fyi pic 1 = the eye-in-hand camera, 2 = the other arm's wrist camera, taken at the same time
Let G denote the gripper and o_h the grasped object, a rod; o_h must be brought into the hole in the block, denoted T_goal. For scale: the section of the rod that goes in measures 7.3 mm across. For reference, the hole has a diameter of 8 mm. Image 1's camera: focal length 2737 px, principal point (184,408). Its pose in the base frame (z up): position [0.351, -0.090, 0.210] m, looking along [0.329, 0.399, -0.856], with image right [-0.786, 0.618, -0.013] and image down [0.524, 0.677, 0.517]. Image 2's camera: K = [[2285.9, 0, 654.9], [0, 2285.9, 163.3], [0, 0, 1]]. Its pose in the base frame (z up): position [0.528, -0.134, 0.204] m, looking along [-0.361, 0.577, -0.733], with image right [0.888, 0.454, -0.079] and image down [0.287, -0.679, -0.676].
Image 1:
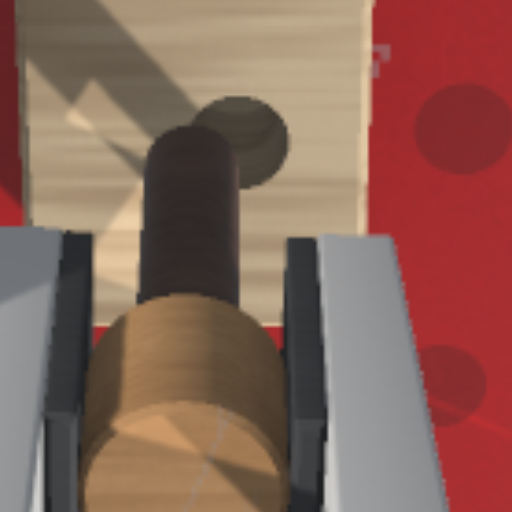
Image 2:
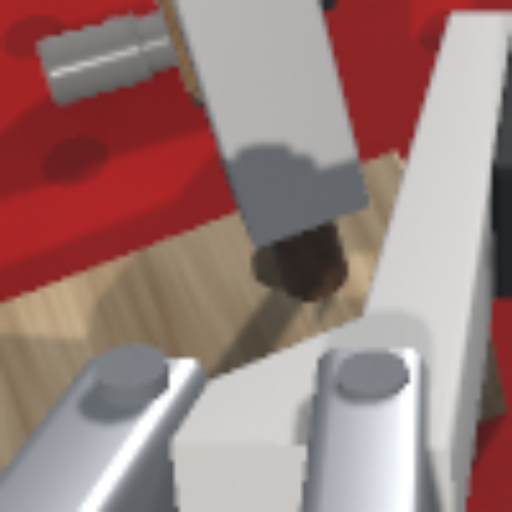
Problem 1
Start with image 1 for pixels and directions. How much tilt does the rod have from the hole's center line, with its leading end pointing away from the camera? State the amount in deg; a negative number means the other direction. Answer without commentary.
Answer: 0
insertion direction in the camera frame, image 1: [0.01, -0.52, 0.86]
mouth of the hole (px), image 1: (237,143)
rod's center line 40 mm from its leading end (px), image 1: (184,441)
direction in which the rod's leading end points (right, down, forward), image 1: [0.01, -0.52, 0.86]
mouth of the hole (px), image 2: (286,260)
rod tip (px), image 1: (191,167)
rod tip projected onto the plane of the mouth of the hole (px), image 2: (315,275)
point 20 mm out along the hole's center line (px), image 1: (238,266)

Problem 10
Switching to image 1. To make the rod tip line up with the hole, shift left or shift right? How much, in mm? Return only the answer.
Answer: right, 3.6 mm

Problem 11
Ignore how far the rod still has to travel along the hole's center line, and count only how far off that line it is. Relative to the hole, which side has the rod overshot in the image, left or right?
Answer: Left

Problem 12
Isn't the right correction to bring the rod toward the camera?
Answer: Yes

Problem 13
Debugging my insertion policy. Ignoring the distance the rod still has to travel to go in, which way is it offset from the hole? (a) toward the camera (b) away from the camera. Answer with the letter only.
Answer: b
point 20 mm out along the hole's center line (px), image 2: (248,134)
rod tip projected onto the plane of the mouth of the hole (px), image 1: (191,167)
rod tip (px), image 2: (314,275)
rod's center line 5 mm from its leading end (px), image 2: (305,244)

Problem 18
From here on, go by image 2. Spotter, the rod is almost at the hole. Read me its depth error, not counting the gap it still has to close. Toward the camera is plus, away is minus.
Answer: +3.3 mm

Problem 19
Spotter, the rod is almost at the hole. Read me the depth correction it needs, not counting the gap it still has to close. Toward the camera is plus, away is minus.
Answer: -3.3 mm
